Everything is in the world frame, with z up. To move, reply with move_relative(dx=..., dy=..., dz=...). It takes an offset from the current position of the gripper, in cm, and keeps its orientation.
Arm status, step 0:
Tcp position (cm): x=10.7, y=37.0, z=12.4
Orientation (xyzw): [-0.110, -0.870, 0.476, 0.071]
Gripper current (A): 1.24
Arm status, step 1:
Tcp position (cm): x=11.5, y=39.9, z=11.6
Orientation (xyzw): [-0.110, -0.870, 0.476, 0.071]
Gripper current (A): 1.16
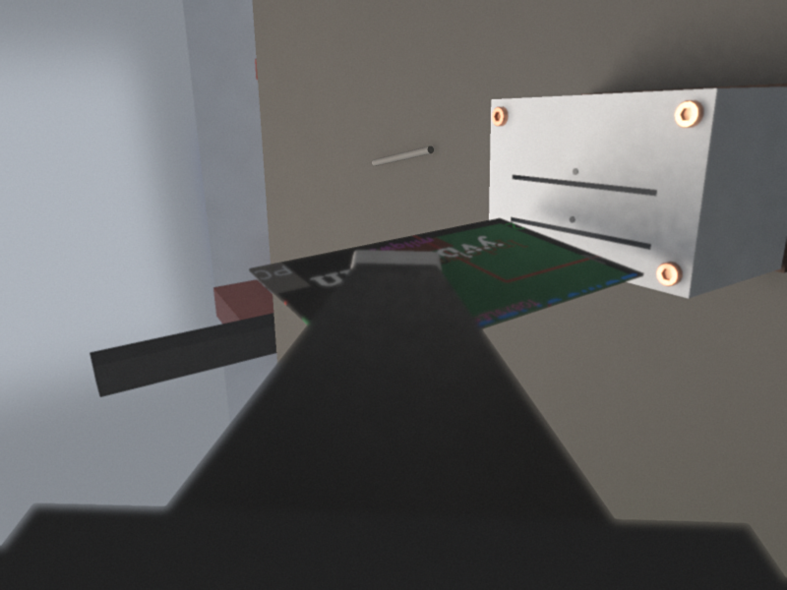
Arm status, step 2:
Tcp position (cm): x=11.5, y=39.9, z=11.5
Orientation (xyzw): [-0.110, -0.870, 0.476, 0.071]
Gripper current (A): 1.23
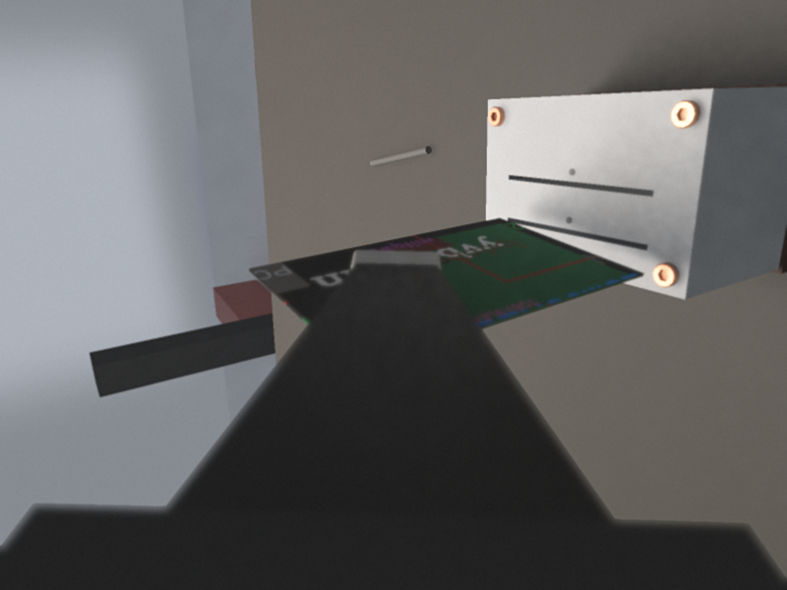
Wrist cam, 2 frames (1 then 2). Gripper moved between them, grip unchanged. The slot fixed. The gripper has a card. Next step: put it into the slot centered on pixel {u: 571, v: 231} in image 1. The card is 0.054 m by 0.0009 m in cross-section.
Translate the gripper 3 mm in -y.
move_relative(dx=0.0, dy=-0.3, dz=0.0)

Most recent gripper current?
1.23 A
